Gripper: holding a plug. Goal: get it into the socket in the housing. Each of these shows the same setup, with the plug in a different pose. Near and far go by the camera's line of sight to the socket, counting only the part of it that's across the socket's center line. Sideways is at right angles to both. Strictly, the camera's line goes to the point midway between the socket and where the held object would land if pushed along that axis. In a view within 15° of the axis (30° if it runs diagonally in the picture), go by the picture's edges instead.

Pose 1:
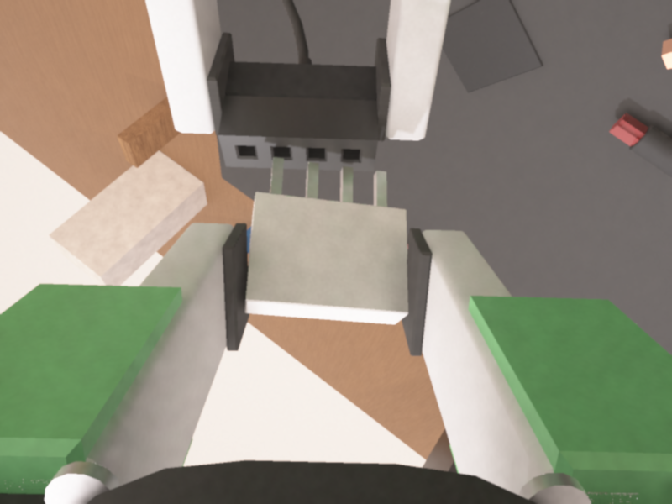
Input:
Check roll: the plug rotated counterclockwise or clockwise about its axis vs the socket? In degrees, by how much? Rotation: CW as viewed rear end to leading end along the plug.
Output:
Clockwise, 10 degrees
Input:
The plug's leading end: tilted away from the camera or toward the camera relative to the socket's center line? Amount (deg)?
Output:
Toward, 6 degrees
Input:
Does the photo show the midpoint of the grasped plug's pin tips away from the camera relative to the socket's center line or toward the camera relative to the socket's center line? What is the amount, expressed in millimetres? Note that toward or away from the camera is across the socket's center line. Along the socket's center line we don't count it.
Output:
Away, 1.9 mm
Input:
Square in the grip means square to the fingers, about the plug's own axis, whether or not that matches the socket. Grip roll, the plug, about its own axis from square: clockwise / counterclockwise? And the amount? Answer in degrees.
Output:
Clockwise, 10 degrees

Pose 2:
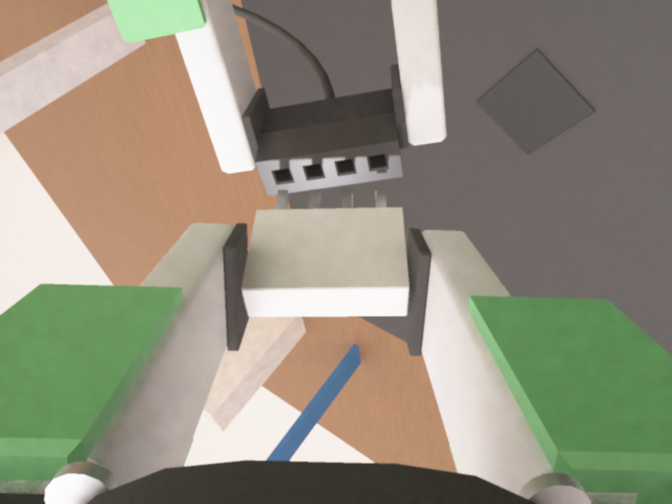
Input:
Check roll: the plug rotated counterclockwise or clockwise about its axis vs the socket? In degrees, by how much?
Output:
Clockwise, 8 degrees
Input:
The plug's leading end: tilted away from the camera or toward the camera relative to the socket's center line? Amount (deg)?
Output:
Away, 3 degrees
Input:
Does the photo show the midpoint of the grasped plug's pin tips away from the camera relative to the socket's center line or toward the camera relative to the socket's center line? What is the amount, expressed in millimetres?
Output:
Away, 3.5 mm
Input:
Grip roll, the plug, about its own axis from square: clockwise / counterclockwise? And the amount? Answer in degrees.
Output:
Counterclockwise, 5 degrees

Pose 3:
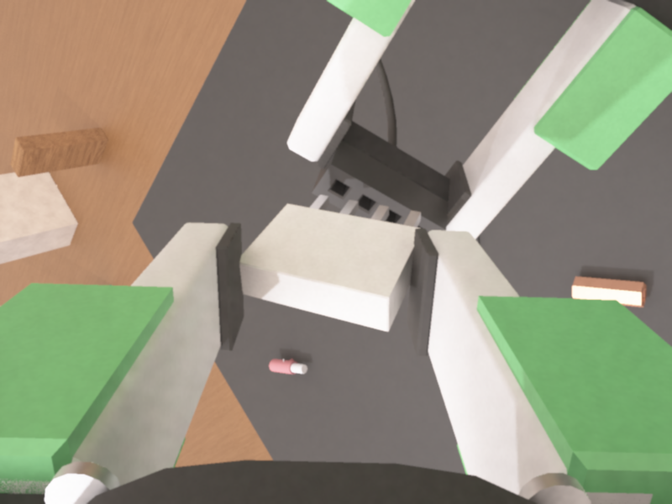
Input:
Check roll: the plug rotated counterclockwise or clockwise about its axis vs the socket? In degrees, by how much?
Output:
Counterclockwise, 33 degrees
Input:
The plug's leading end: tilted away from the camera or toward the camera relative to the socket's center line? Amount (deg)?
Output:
Away, 4 degrees
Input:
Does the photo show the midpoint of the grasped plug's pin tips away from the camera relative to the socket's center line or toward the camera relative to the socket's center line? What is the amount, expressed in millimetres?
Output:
Toward, 5.8 mm
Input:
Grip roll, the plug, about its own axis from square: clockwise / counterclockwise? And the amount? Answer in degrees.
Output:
Counterclockwise, 5 degrees

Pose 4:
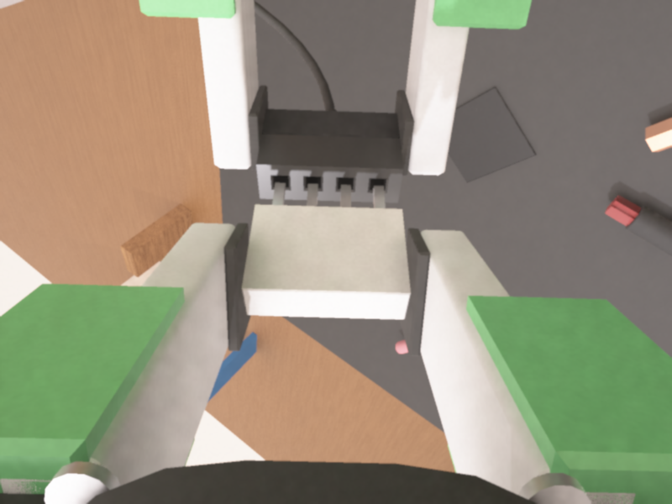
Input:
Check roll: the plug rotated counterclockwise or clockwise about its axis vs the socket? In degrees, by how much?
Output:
0 degrees
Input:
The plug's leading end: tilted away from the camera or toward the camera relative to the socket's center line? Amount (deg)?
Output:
0 degrees
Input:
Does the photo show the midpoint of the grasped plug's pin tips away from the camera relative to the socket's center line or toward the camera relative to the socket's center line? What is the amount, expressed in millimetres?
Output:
0.0 mm
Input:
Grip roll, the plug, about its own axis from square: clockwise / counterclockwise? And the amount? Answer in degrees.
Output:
0 degrees

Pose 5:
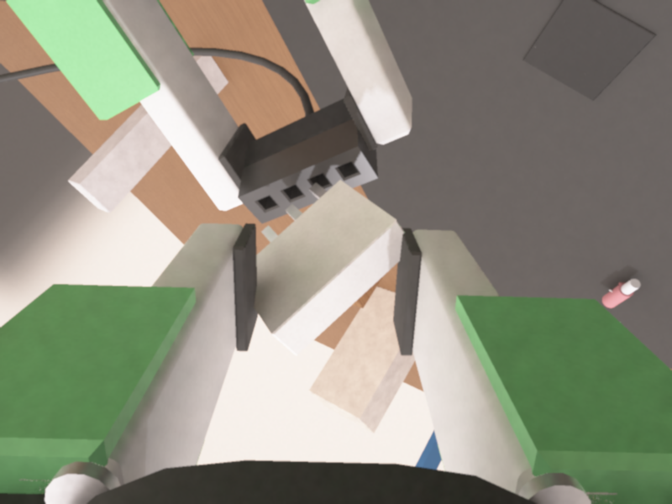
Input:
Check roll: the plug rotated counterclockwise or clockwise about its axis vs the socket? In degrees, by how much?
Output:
0 degrees
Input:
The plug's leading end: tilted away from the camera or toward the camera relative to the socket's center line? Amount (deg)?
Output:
Away, 23 degrees
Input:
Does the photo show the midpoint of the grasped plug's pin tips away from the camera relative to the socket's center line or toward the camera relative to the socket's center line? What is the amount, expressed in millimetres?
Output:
Away, 4.7 mm
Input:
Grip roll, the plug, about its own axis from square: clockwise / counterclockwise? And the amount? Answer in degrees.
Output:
Counterclockwise, 36 degrees

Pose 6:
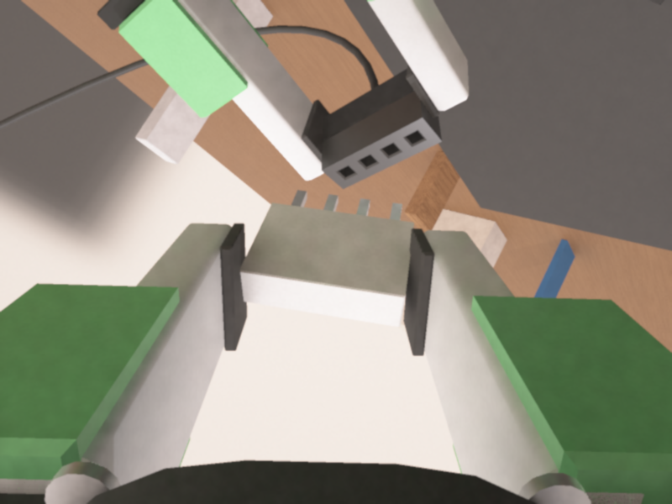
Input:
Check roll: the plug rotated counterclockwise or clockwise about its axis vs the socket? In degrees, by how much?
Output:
Clockwise, 38 degrees
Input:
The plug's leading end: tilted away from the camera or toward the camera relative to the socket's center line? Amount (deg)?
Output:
Away, 17 degrees
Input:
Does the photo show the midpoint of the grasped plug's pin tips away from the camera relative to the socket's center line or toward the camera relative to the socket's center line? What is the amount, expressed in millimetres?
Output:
Toward, 12.0 mm
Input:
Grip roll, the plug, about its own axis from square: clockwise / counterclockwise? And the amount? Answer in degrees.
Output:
0 degrees

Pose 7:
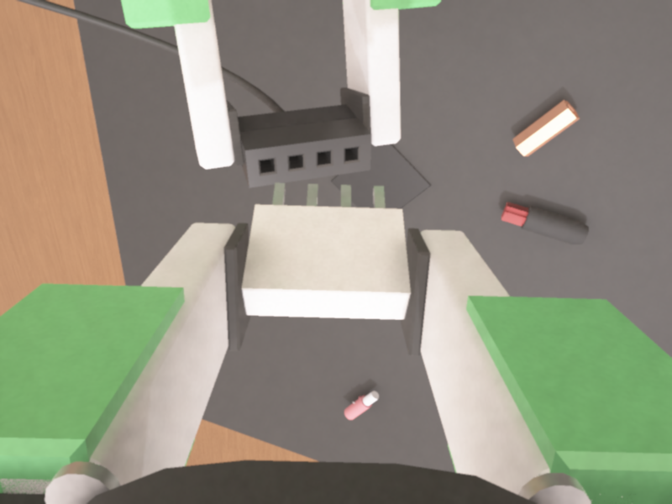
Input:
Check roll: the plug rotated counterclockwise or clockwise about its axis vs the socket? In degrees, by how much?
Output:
0 degrees
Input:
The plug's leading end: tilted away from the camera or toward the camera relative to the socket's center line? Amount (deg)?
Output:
Toward, 4 degrees
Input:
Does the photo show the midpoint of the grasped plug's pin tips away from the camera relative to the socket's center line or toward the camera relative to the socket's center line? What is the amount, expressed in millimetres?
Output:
Toward, 1.9 mm
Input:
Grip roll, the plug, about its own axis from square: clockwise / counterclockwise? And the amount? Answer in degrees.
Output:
0 degrees

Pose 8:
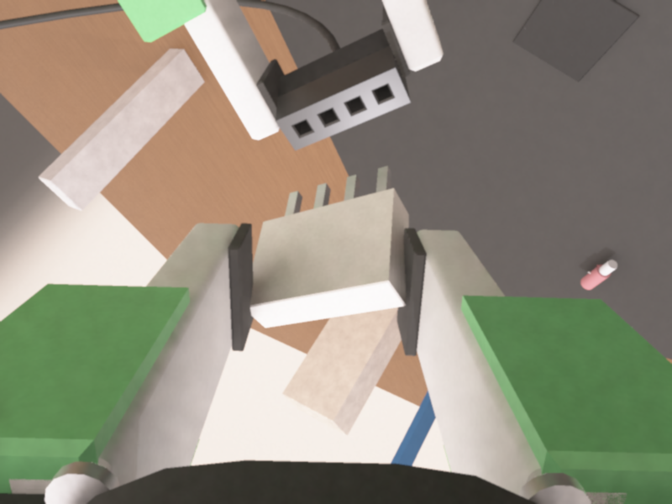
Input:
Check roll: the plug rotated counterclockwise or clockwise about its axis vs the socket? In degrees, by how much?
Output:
0 degrees
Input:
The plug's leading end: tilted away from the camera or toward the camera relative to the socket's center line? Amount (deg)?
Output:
Toward, 5 degrees
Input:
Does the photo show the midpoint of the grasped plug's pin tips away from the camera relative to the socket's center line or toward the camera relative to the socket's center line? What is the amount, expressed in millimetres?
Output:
Away, 3.1 mm
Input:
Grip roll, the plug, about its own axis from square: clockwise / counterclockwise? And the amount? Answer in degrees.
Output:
Counterclockwise, 28 degrees
